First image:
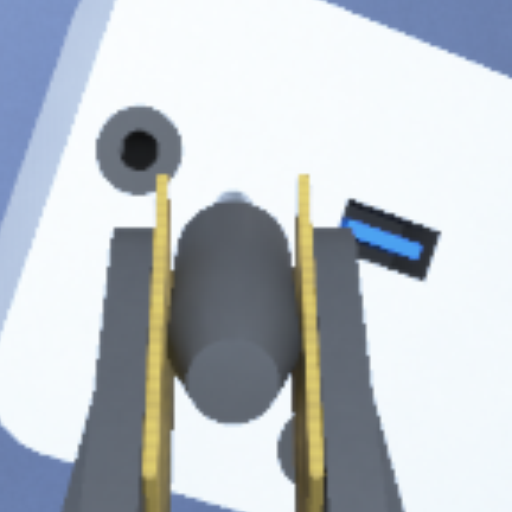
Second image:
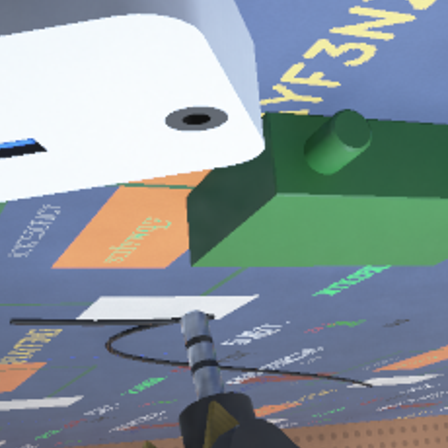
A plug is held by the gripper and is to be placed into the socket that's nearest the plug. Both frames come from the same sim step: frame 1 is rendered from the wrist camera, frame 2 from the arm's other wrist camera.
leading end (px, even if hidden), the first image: (233, 207)
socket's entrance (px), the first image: (139, 150)
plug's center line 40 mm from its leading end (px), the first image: (233, 378)
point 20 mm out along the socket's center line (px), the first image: (197, 157)
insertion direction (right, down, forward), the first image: [-0.32, -0.08, 0.94]
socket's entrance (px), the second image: (196, 119)
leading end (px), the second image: (192, 315)
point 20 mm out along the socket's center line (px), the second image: (206, 252)
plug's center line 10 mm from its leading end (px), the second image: (208, 382)
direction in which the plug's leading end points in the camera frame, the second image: [-0.28, -0.73, 0.62]
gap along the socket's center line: 29.2 mm
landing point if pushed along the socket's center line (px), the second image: (178, 111)
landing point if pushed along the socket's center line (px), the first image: (143, 189)
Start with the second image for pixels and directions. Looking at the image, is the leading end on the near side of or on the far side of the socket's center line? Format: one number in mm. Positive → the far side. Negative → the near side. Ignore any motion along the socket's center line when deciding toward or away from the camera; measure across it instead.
-3.1
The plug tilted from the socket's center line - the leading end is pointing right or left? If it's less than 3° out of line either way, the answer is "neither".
left
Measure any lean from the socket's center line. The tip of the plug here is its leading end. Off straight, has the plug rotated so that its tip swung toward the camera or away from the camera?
Away from the camera
